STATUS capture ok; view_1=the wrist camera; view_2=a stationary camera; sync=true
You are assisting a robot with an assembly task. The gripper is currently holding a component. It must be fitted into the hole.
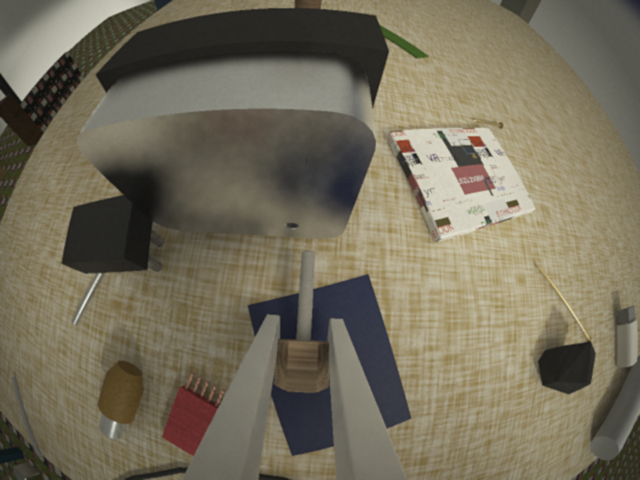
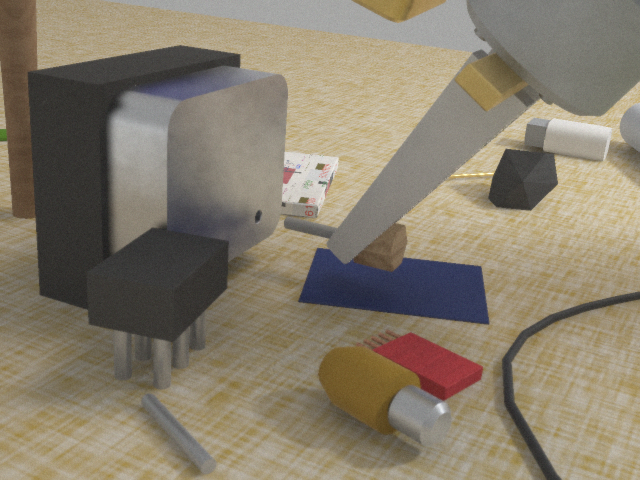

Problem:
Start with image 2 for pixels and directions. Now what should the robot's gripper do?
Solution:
Shift the component 6 mm towards the camera. Then slide it straight in.
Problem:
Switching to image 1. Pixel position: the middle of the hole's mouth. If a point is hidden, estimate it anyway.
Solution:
[292, 226]
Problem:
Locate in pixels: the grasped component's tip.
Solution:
[308, 252]
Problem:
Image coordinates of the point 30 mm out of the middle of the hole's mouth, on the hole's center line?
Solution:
[284, 315]
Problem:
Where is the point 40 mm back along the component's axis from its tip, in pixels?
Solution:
[301, 373]
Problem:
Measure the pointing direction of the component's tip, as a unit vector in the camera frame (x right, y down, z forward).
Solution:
[0.04, -0.94, 0.35]
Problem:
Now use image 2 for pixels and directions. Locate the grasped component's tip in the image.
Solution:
[286, 222]
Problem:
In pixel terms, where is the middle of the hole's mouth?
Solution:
[258, 216]
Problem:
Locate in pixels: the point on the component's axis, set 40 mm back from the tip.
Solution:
[387, 245]
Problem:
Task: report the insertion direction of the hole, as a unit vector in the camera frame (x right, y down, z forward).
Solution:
[-0.90, -0.21, 0.38]
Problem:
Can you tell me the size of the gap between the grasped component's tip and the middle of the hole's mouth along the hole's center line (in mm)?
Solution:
8 mm
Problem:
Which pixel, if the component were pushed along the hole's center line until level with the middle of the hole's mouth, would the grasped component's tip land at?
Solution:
[266, 217]
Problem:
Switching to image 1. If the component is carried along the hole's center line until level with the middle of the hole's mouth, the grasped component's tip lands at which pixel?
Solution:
[309, 229]
